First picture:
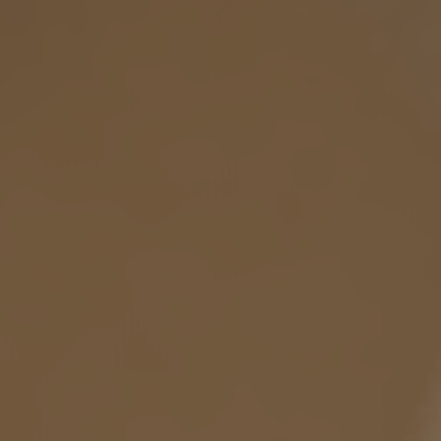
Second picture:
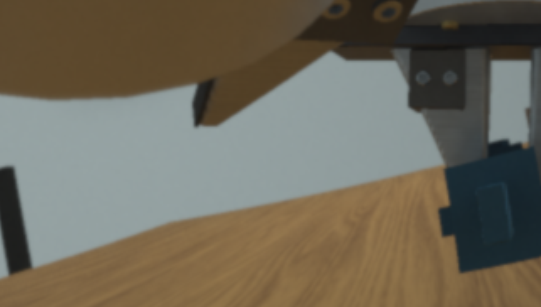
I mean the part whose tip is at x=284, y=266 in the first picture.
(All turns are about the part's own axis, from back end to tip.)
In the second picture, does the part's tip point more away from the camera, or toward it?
Toward

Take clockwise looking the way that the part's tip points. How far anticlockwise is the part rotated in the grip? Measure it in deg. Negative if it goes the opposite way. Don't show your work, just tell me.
-16

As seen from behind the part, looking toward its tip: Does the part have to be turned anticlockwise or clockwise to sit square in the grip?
Anticlockwise

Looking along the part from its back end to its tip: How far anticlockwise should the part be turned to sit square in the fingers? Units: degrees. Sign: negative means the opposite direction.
16

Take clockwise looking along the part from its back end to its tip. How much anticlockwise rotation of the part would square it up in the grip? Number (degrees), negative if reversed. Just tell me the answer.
16
